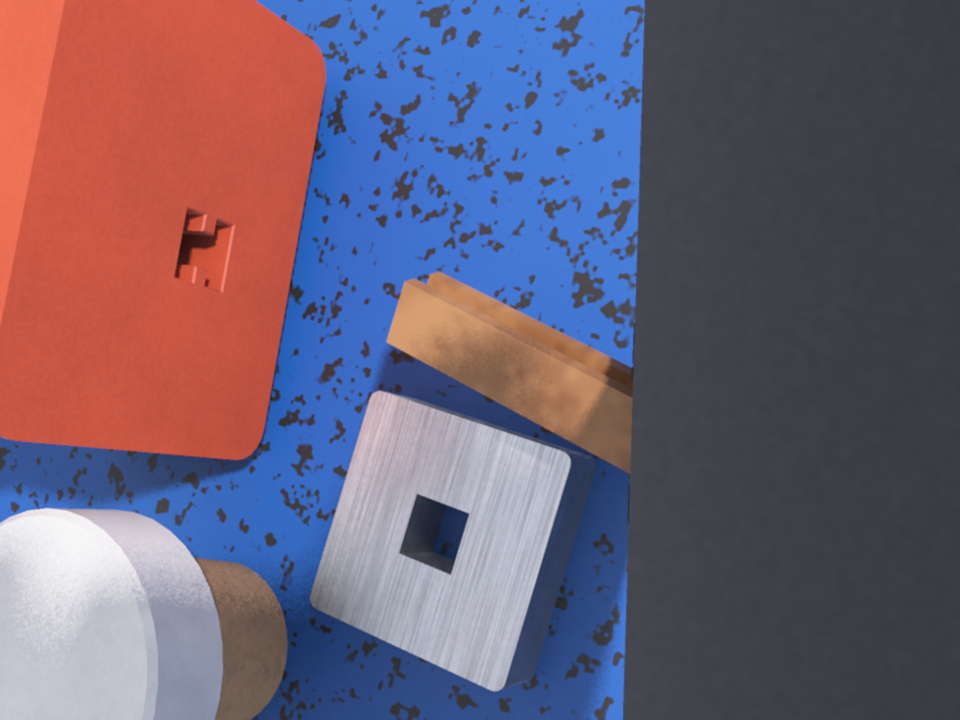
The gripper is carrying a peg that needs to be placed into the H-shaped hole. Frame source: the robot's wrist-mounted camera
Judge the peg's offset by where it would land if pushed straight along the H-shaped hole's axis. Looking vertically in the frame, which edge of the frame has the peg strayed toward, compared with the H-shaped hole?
The bottom edge
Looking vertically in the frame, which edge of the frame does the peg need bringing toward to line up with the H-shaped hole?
The top edge
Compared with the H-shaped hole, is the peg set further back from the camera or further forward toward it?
Further back
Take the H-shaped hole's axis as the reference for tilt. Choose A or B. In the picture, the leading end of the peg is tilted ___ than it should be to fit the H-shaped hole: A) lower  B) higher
B
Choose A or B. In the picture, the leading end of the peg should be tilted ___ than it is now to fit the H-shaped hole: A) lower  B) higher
A
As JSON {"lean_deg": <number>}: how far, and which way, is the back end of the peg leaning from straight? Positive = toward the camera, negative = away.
{"lean_deg": -4}
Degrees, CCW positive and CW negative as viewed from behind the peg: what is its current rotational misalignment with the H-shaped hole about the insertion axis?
21°
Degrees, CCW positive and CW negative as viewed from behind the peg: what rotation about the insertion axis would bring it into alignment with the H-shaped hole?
-21°
